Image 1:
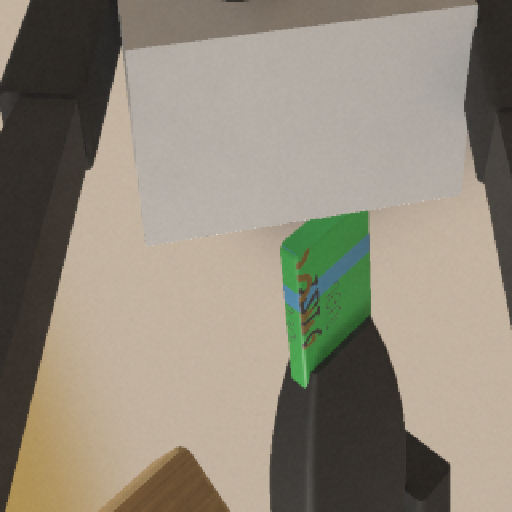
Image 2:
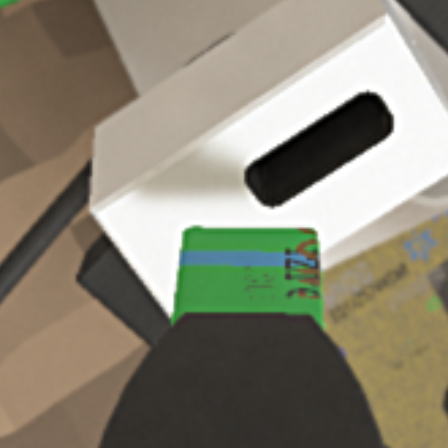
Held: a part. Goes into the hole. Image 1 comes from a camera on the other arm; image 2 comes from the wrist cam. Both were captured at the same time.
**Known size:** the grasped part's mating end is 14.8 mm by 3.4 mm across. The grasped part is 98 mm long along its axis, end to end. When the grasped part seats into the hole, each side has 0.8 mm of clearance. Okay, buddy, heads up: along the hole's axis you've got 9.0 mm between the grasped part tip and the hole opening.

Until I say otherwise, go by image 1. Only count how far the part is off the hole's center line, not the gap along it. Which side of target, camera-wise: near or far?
Far.
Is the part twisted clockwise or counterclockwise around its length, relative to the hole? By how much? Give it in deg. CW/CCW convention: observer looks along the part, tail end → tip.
clockwise, 33.4 degrees
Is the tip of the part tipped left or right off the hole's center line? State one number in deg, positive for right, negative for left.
-2.9
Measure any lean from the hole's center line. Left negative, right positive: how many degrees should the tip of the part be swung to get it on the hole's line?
2.9°
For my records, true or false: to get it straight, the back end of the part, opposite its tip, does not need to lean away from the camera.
True
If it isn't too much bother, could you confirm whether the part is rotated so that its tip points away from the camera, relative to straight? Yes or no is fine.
No
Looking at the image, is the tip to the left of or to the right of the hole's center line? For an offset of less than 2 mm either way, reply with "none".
right
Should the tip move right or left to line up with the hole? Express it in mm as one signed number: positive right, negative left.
-10
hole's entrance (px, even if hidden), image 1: (244,173)
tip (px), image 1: (324,219)
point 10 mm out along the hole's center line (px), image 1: (247,231)
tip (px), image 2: (250,240)
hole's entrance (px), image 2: (319,150)
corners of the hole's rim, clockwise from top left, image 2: (244,172), (371,90), (394,128), (268,208)
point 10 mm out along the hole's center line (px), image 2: (327,183)
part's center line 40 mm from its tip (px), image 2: (243,422)
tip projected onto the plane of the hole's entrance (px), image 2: (246,208)
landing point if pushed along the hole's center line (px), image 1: (325,166)
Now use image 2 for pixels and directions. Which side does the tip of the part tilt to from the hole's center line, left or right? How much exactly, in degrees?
right, 3.9 degrees
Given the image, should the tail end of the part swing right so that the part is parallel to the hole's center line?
yes
